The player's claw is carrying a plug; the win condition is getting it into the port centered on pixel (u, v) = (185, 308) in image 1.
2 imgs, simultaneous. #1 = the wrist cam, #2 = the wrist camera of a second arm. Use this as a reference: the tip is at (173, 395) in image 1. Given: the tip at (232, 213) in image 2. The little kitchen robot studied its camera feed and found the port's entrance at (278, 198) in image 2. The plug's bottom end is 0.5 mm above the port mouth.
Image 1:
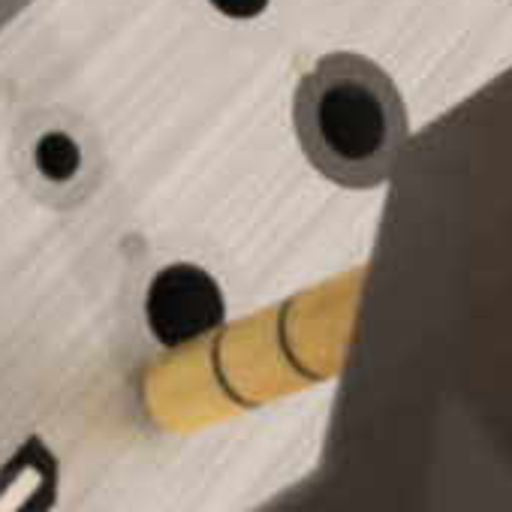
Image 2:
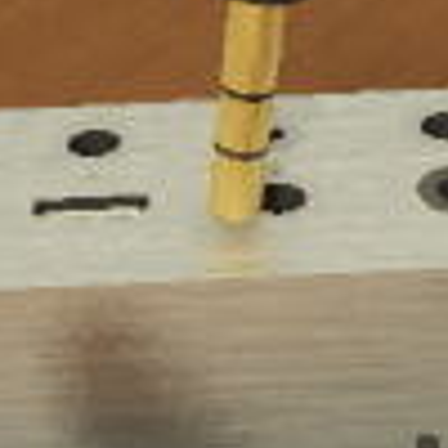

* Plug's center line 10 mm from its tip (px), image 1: (256, 359)
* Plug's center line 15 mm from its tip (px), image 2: (246, 101)
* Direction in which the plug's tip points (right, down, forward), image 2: [-0.09, 0.94, 0.34]
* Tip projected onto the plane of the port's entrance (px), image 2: (232, 217)
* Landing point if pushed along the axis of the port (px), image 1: (170, 395)
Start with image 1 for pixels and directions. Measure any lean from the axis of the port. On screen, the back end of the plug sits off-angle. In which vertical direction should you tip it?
Down
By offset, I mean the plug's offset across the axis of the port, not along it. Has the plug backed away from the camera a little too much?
No
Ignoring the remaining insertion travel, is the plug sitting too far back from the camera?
No.
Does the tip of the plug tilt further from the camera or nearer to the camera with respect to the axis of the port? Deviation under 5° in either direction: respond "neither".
Nearer
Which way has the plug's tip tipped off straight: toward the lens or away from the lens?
Toward the lens, by 7°.
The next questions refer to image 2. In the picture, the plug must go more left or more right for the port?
More right
